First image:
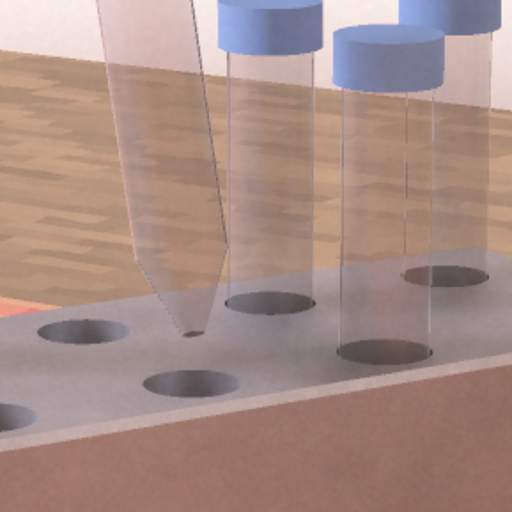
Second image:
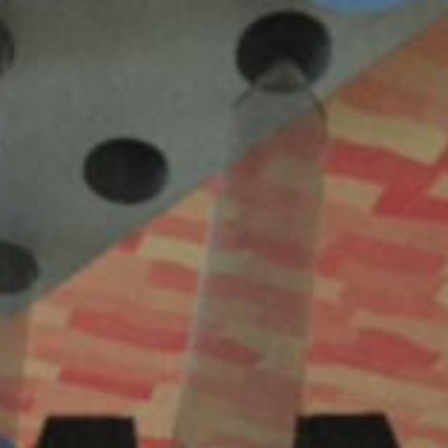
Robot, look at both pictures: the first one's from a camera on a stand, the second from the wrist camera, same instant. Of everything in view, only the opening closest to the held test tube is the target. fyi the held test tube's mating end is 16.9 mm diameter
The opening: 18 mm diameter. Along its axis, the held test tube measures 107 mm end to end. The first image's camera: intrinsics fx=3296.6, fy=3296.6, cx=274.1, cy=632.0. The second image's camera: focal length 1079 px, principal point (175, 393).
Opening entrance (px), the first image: (192, 383)
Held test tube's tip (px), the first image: (193, 334)
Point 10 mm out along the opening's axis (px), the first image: (192, 330)
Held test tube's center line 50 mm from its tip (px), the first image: (153, 59)
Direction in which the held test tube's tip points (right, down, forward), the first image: [0.13, 0.94, 0.32]
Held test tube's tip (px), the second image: (285, 69)
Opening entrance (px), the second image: (284, 53)
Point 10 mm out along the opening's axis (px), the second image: (287, 88)
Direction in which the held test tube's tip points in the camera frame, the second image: [0.14, -0.79, 0.59]
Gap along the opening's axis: 8 mm
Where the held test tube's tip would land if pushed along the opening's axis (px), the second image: (283, 40)
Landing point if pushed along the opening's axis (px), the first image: (193, 379)
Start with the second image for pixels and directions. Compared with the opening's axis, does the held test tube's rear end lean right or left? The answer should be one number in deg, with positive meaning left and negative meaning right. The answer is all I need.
8
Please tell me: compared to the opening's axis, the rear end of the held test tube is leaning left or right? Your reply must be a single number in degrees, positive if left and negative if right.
8
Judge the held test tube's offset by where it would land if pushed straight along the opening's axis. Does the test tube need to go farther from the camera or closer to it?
Farther from the camera, by 3 mm.
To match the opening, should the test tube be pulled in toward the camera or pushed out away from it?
Pushed out
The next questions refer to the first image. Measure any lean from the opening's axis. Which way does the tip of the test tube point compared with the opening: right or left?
Right
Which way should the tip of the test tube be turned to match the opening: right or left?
Left
